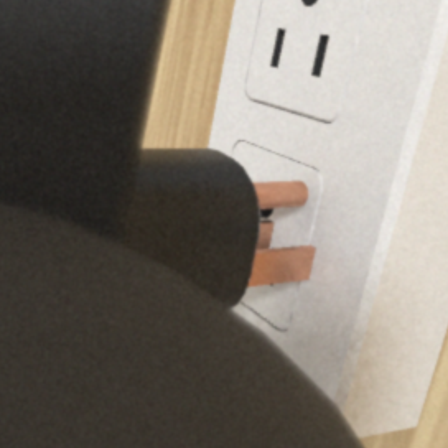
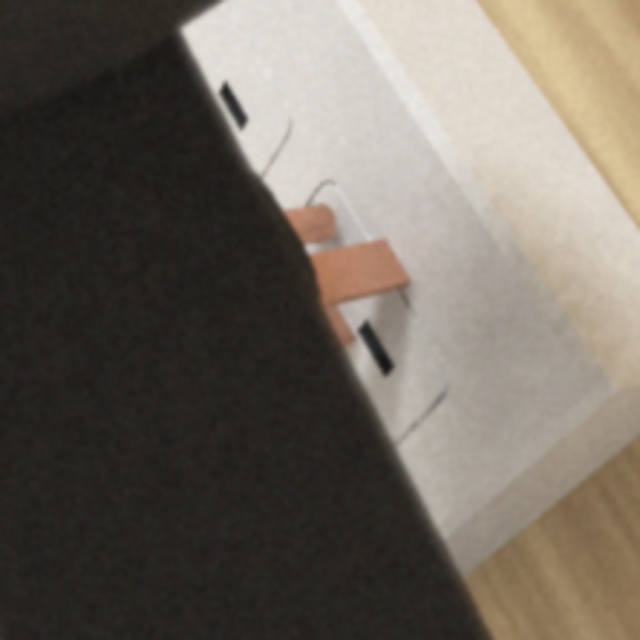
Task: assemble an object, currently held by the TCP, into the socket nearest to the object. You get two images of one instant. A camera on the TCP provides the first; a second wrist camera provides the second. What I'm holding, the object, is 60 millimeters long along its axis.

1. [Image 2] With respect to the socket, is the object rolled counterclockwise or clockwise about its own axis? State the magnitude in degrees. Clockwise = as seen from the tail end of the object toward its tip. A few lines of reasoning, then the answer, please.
Across its tip, its midline runs from (316, 207) to (382, 313)
Matched to the socket, that would run from (315, 209) to (384, 311)
So it's rolled about 3° clockwise
So: Clockwise, 3 degrees
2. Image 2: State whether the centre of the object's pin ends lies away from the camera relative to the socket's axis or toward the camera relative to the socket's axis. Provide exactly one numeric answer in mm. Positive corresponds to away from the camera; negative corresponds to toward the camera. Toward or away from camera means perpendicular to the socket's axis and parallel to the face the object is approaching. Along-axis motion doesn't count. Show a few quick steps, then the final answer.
Image 2: tip at (349, 259), socket at (333, 344)
Image 1: tip at (295, 223), socket at (259, 231)
Let g be the gap along the axis, d the offset away from image 2's camera, and s the offset downward in image 2
s ≈ -10.3 mm
In image 2 it looks -3.9 mm out along the axis: 0.77 g + 0.64 d + 0.03 s = -3.9
In image 1 it looks -1.6 mm across the axis (down is positive): -0.76 d + 0.65 s = -1.6
Solving: g = 0.9 mm, d = -6.7 mm
So: -6.7
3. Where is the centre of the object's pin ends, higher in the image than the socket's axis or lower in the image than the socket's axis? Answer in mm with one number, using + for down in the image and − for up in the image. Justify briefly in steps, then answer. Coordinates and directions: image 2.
Tip at (349, 259), socket at (333, 344)
Gap along the axis ≈ 0.8 mm
Pushed straight in, it lands at (353, 258)
Its miss has a component of 81.4 px up in the image
Scale that way ≈ 7.93 px/mm
Offset = 81.4 / 7.93 = 10.3 mm
So: -10.3
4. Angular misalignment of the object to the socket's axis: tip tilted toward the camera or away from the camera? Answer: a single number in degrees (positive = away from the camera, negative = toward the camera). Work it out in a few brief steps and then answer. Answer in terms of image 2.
If it were straight, the object would be seen about 49° from end-on
It's seen about 46° from end-on
Its tail end leans 49 - 46 = 3° toward the camera, so its tip points away from the camera
So: 3
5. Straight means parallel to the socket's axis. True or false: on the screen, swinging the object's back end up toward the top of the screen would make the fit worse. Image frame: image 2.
False
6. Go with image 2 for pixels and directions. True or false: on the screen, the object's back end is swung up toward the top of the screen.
False
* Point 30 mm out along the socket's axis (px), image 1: (126, 230)
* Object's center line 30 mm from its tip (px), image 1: (153, 233)
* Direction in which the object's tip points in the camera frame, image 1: [0.88, -0.07, 0.48]
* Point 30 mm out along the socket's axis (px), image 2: (135, 382)
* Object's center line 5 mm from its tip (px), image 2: (319, 265)
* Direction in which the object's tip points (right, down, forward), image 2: [0.76, -0.23, 0.61]
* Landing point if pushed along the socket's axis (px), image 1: (298, 223)
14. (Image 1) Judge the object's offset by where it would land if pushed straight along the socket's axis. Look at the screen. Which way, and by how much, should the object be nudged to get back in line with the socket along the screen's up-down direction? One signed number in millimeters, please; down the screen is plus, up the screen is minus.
+1.7 mm
